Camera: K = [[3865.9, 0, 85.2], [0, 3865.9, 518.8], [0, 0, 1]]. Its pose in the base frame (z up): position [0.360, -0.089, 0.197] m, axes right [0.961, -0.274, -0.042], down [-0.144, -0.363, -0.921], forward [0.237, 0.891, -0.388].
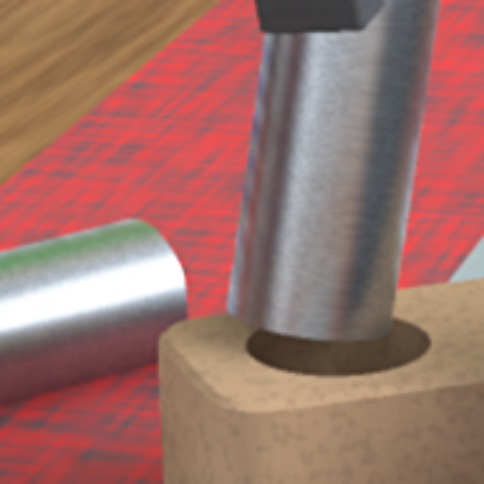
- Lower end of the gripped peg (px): [308, 317]
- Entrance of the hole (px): [338, 343]
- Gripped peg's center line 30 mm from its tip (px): [342, 87]
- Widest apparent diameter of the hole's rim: 185 px
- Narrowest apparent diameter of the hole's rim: 64 px
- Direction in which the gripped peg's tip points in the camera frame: [-0.12, 0.95, 0.30]
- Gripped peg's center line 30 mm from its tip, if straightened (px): [304, 91]
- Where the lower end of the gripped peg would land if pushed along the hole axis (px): [309, 333]
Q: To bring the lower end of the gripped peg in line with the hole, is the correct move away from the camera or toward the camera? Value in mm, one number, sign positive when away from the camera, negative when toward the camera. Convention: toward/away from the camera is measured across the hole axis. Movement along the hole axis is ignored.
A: -4.0
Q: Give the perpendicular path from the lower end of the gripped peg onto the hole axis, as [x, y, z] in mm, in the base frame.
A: [2.1, -5.0, 0.0]
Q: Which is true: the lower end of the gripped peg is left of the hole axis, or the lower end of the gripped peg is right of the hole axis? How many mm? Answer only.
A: Left, 3.6 mm
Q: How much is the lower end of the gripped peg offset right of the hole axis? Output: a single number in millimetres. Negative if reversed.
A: -3.6
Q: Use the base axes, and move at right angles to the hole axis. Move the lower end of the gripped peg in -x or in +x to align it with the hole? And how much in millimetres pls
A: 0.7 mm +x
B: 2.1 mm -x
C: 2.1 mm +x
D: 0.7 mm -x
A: C
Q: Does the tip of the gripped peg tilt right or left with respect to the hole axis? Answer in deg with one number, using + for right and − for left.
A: -9.1
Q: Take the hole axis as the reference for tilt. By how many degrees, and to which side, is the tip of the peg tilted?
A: 9.1° to the left
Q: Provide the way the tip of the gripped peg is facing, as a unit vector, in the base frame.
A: [-0.18, -0.04, -0.98]
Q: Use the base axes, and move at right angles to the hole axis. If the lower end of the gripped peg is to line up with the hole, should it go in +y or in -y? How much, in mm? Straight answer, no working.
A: -y, 5.0 mm
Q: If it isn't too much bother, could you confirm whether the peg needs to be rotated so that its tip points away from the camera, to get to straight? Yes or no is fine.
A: Yes
